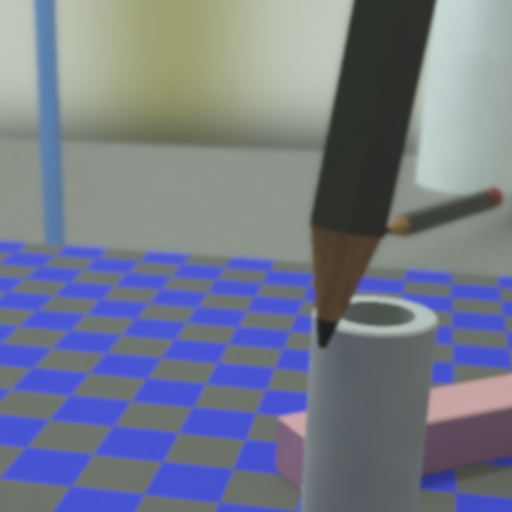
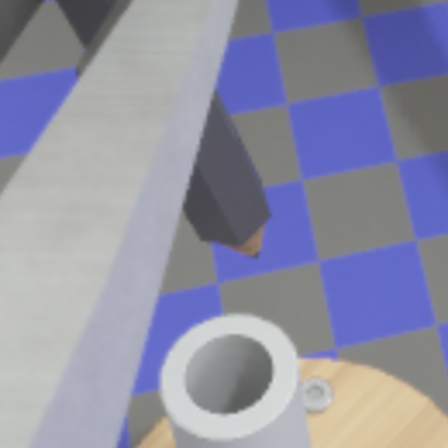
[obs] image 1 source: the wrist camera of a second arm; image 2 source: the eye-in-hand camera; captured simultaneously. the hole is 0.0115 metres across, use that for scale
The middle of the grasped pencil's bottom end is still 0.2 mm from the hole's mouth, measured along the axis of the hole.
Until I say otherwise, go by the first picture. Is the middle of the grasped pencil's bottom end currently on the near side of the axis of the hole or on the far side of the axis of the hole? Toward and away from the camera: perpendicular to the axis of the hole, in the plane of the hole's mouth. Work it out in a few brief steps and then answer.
The first picture: leading end at (322, 347), hole at (375, 313)
The second picture: leading end at (255, 254), hole at (229, 373)
Let g be the gap along the axis, d the offset away from the first picture's camera, and s the offset to the right in the first picture
s ≈ -6.8 mm
In the first picture it looks -4.8 mm out along the axis: 0.95 g + 0.3 d + 0.01 s = -4.8
In the second picture it looks 14.7 mm out along the axis: 0.45 g - 0.89 d = 14.7
Solving: g = 0.2 mm, d = -16.4 mm
So: Near side

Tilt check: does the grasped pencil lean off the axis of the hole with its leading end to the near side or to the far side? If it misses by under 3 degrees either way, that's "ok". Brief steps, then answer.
If it were straight, the grasped pencil would be seen about 70° from end-on
It's seen about 76° from end-on
Its upper end leans 76 - 70 = 6° to the far side, so its leading end points to the near side
So: Near side
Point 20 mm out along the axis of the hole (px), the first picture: (387, 172)
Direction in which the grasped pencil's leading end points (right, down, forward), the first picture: [-0.16, 0.93, 0.33]
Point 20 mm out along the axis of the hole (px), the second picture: (212, 300)
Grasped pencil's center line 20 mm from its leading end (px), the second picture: (224, 197)
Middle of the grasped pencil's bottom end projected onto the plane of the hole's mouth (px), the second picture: (255, 255)
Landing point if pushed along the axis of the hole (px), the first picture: (322, 349)

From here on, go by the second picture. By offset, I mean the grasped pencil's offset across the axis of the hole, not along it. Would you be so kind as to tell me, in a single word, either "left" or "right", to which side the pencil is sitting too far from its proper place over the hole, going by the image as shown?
right

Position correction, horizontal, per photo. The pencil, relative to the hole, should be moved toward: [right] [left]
Left
